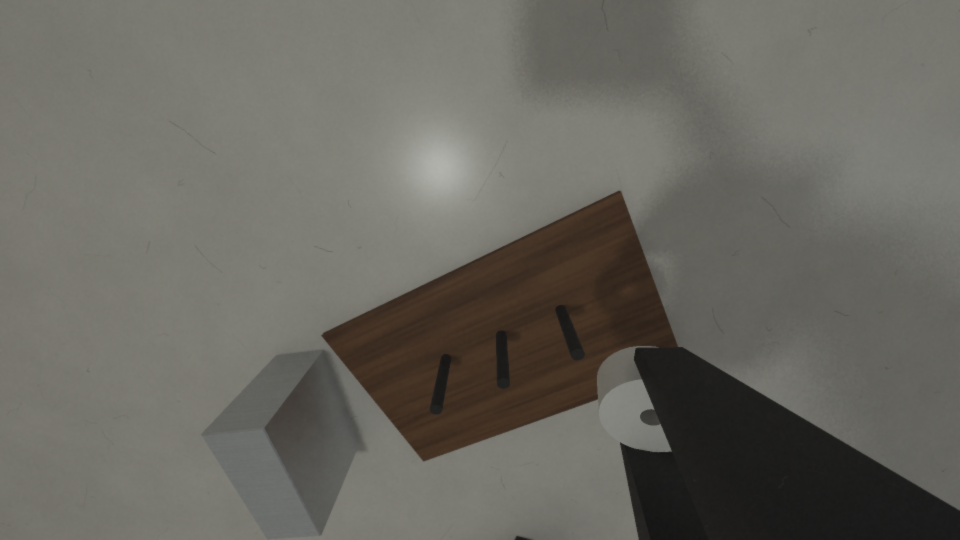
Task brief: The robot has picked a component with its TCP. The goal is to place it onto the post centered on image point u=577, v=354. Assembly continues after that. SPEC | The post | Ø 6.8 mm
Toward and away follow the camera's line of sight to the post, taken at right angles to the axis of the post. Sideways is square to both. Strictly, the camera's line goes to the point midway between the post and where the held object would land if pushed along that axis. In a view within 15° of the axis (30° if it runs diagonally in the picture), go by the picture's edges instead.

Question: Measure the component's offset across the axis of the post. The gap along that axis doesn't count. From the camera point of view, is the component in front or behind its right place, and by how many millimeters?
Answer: In front, 4 mm
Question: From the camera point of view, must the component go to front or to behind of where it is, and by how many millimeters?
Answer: To behind, 4 mm
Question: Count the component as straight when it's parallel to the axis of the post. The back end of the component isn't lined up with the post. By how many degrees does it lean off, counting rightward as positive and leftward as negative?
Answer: -13°
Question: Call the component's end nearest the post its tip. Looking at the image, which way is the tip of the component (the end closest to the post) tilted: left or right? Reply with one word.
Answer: right
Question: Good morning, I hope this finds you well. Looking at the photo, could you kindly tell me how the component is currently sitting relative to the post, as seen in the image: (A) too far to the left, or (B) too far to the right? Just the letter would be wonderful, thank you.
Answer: B
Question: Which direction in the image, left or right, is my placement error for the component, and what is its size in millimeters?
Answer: Right, 20 mm
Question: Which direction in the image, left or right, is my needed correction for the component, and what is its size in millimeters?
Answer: Left, 20 mm
